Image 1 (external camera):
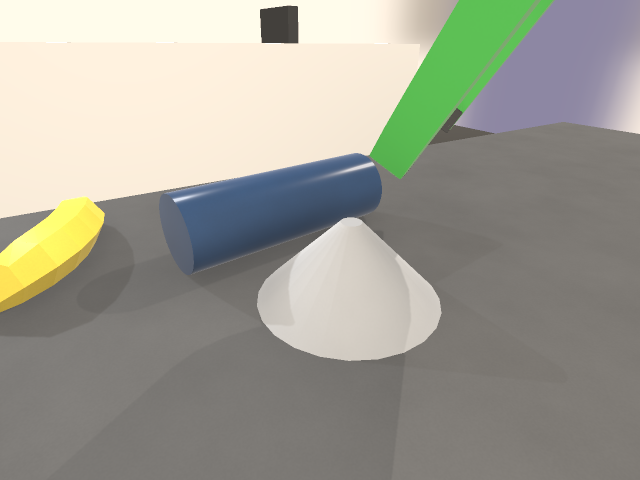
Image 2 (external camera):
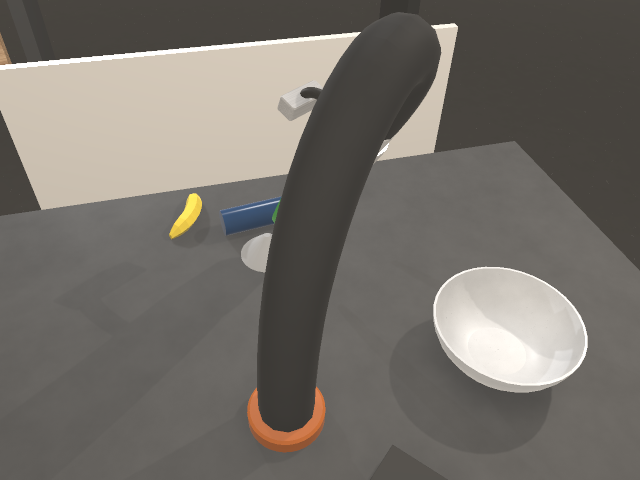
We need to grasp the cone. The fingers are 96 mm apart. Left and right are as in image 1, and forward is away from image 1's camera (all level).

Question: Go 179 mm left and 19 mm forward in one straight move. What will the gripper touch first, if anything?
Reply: Nothing
